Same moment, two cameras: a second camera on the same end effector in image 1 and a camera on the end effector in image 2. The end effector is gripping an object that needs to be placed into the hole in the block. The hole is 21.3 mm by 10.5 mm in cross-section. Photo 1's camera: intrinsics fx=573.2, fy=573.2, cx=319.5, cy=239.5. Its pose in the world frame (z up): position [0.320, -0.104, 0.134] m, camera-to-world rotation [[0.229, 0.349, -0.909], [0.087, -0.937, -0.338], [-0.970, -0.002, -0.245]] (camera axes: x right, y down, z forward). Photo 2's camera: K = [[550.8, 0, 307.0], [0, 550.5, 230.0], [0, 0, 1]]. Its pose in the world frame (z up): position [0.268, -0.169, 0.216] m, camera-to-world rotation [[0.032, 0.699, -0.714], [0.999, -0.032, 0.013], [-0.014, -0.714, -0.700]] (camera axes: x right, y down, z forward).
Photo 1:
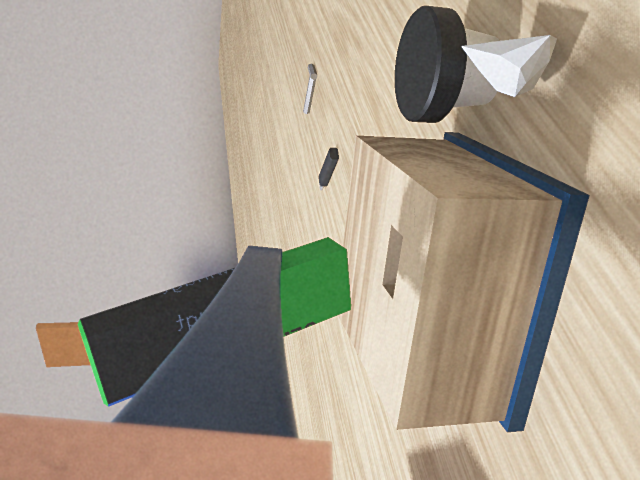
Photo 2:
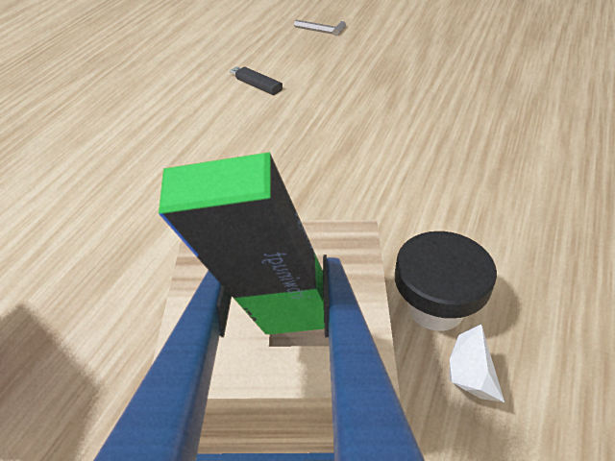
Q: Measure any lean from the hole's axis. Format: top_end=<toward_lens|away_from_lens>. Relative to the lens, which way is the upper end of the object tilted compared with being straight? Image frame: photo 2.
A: top_end=toward_lens
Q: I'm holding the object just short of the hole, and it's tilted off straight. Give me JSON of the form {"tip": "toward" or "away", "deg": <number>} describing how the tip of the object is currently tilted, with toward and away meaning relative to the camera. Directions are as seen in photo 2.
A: {"tip": "away", "deg": 16}
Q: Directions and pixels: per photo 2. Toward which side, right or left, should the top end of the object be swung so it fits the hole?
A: right
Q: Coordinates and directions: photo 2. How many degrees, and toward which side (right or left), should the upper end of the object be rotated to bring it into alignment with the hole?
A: 12° to the right
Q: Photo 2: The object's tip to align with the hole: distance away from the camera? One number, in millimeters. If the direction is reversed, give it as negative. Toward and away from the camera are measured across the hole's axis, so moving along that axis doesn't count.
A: 7.2
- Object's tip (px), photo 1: [341, 272]
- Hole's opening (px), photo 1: [392, 262]
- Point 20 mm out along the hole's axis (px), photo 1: [330, 262]
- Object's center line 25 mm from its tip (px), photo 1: [265, 300]
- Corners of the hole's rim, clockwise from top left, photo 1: [391, 224], [403, 237], [393, 299], [382, 284]
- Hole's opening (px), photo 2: [302, 332]
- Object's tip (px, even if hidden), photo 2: [300, 316]
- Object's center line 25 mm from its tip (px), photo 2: [279, 282]
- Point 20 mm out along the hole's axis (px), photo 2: [301, 293]
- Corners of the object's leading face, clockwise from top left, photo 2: [269, 306], [331, 299], [333, 326], [269, 332]
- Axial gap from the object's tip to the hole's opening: 18.4 mm
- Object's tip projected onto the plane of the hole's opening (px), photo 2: [301, 351]
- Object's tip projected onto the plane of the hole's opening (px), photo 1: [400, 272]
